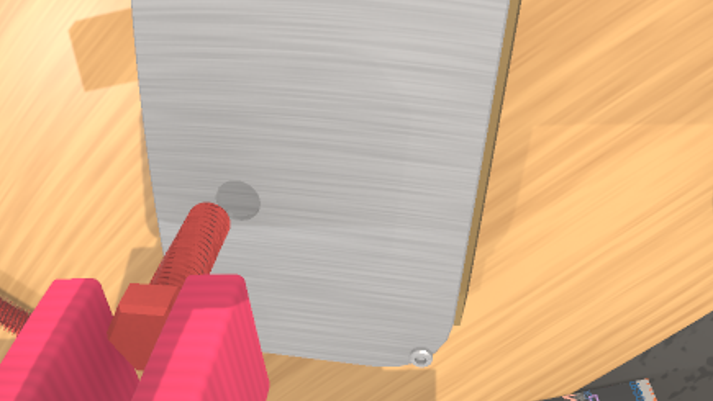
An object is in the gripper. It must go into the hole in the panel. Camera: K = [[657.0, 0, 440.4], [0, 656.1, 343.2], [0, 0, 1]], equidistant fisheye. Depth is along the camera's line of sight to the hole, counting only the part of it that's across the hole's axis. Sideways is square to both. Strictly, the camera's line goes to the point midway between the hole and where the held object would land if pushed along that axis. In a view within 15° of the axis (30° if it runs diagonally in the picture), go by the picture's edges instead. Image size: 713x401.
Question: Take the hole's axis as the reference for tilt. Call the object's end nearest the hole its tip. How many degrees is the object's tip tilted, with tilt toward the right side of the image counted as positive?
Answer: -1.8°
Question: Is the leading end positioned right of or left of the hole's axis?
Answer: left
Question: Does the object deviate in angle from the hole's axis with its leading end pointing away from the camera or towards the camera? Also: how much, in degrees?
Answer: away, 2.6°
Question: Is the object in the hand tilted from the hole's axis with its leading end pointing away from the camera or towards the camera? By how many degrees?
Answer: away, 2.6°
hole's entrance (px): (237, 200)
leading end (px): (209, 220)
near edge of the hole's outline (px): (247, 184)
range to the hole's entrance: 12.0 cm
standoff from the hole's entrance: 6.6 mm
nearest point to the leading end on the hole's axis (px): (226, 220)
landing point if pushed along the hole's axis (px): (221, 200)
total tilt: 3.2°
